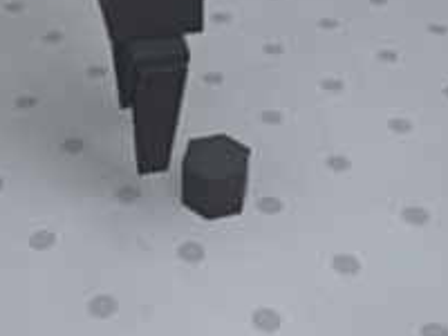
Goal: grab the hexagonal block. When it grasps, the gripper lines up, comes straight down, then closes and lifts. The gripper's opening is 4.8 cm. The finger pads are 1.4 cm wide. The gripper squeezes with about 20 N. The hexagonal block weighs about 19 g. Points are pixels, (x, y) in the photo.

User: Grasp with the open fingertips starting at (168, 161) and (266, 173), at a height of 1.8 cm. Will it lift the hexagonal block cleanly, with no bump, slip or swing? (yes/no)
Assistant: yes
